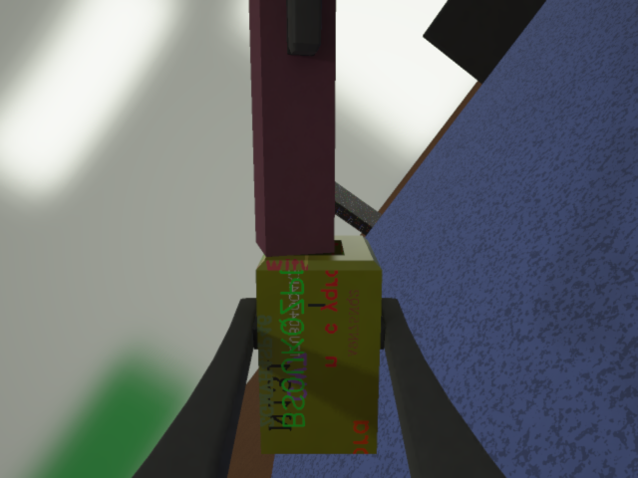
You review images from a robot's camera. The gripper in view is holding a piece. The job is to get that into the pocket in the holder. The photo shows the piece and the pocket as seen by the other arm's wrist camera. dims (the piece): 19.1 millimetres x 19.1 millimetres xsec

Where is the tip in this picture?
(293, 247)

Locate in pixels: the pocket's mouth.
(309, 247)

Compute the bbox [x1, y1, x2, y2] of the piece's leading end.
[255, 238, 334, 257]

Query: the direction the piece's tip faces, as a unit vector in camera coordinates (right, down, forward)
[0.00, 0.98, 0.21]

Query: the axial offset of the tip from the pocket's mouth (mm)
0.2

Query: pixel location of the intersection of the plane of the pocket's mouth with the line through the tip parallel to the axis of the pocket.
(293, 247)

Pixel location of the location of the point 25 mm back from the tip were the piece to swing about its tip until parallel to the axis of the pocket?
(292, 160)

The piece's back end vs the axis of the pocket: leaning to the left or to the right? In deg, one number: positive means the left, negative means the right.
0.0

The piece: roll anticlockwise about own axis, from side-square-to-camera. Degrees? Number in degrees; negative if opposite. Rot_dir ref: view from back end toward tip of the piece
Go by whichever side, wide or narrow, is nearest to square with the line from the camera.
+12.5

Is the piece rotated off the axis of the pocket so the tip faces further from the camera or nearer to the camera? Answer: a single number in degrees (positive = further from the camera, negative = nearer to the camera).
0.0

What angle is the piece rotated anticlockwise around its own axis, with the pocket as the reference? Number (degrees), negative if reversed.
+15.8

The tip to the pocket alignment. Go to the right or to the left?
right

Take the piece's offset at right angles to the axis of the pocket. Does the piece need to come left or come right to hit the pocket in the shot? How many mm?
Right, 4.7 mm

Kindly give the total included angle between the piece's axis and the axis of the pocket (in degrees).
0.0
